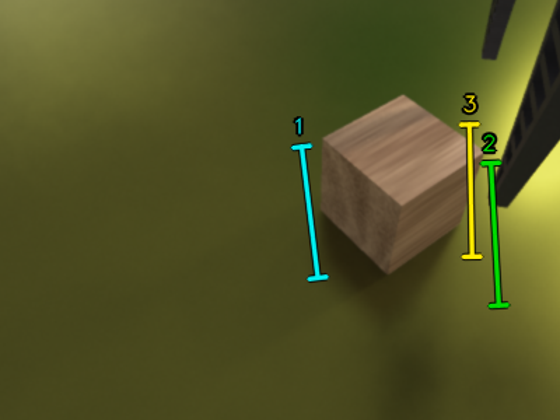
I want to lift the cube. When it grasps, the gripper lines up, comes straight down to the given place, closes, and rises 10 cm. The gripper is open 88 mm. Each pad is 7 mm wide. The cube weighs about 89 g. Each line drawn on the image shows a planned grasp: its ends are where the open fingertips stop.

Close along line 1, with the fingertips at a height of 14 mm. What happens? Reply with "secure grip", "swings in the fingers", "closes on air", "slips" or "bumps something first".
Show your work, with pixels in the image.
Open fingertips: (301, 146) and (317, 277)
Way in: clear.
Between the pads: nothing. They close 4 mm to the side of it.
Answer: closes on air
